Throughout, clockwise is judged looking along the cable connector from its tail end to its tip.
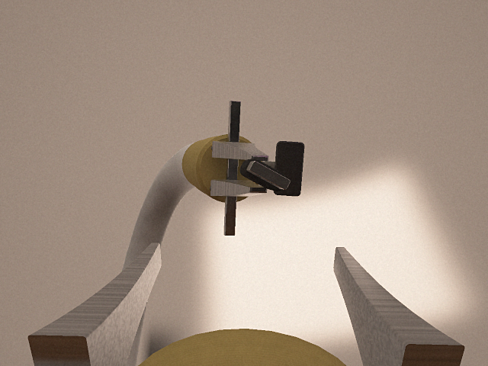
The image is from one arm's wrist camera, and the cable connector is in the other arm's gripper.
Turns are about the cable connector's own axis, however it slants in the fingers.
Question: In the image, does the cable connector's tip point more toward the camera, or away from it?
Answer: toward
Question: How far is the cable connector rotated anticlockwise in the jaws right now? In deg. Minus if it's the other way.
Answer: 26
